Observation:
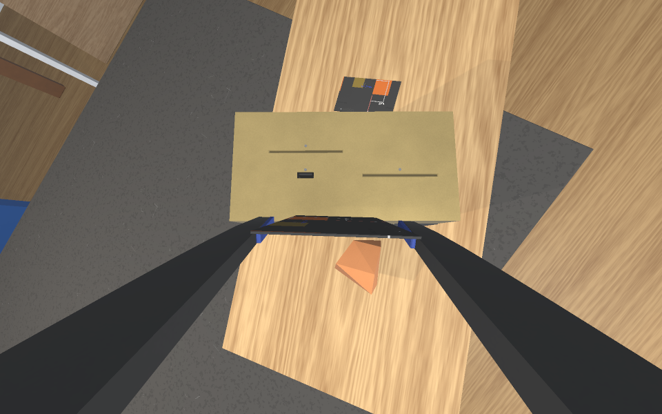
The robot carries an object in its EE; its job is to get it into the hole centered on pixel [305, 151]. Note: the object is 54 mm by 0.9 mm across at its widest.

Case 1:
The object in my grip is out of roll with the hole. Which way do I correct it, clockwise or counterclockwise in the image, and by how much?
Counterclockwise, by 1.8°.

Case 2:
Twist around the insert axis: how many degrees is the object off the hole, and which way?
1.8°, clockwise

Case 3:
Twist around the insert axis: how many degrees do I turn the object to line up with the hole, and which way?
1.8°, counterclockwise

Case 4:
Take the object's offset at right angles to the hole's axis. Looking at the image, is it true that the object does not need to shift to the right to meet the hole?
Yes

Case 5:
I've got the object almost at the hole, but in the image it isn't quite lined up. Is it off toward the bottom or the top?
bottom

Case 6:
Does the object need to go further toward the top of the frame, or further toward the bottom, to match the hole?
Further toward the top

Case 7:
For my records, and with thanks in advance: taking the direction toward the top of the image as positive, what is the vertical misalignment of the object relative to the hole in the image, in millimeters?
-50 mm

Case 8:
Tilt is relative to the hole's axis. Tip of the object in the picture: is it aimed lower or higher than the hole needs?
higher
